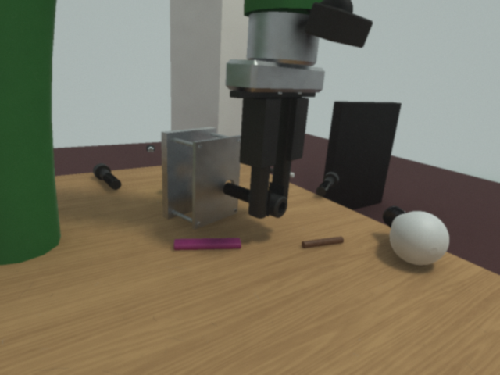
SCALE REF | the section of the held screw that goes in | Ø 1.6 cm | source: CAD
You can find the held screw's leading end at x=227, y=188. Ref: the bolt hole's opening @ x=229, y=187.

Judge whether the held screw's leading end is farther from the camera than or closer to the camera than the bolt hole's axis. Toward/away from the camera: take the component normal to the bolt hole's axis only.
closer
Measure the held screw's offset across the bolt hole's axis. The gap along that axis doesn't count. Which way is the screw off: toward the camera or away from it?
Toward the camera, 5.1 mm.
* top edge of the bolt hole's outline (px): x=231, y=180
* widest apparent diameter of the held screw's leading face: 12 px
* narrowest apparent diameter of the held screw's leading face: 8 px
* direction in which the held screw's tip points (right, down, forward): [-0.76, -0.25, 0.60]
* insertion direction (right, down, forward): [-0.76, -0.25, 0.60]
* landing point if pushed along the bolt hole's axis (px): x=226, y=188
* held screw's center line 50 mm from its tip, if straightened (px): x=258, y=199
